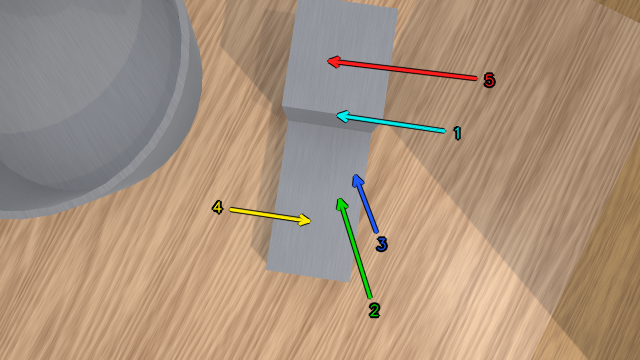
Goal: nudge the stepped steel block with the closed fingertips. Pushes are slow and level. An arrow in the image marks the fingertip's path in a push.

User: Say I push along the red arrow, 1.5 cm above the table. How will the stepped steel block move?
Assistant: It slides, and turns counterclockwise by about 25° (seen from above).
